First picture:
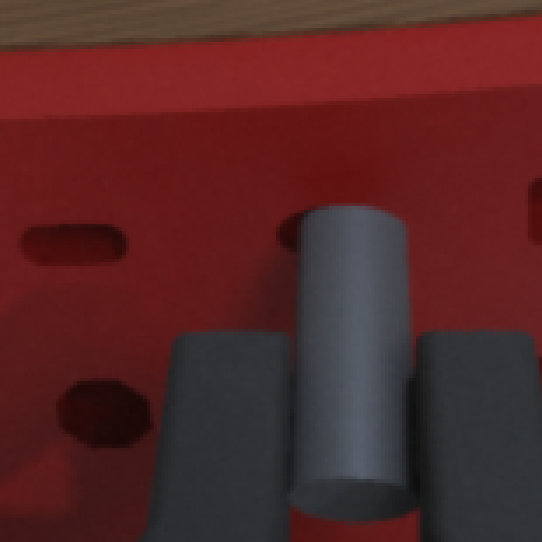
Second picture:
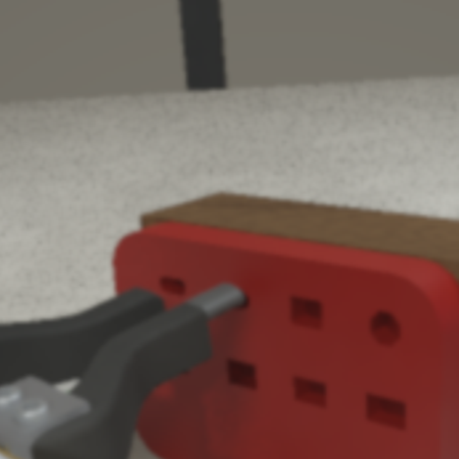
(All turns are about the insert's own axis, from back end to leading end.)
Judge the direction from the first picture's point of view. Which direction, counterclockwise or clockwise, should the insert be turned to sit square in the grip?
counterclockwise

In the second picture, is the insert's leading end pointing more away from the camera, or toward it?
away

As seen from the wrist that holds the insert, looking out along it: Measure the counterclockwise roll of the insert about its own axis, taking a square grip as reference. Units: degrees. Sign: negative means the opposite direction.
-6
